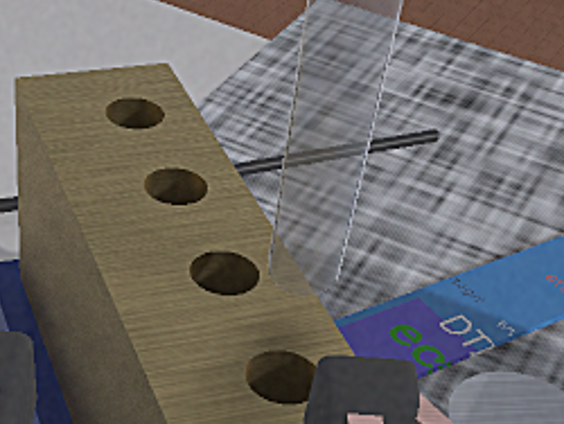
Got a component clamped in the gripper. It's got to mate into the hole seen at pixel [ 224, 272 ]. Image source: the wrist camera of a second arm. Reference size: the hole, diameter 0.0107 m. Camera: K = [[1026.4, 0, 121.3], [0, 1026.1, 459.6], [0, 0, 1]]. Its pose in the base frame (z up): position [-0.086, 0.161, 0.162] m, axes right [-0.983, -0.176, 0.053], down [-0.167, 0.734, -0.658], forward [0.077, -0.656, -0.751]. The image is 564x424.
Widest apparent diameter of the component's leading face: 65 px
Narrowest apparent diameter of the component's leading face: 46 px
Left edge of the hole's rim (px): (190, 266)
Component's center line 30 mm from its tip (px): (337, 91)
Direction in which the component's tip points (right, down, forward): [0.01, 0.56, 0.83]
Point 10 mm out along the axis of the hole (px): (233, 217)
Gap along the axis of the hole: 0.70 cm
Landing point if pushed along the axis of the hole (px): (294, 309)
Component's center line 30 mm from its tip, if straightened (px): (349, 73)
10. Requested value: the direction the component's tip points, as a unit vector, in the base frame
[-0.04, -0.14, -0.99]
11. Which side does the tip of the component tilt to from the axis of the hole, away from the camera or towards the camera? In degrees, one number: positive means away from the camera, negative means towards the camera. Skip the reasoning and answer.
7.9
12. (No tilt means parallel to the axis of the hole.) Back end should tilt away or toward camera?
away
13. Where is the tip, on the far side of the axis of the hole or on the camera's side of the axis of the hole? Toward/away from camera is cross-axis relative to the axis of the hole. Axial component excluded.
Camera's side
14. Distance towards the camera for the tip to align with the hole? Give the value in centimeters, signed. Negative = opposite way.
-0.58
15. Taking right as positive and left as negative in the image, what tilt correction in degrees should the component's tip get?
-2.0°
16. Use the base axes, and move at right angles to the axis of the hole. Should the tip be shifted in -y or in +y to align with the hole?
-y
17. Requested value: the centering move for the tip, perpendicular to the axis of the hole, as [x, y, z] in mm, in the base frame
[11.0, -6.2, 0.0]
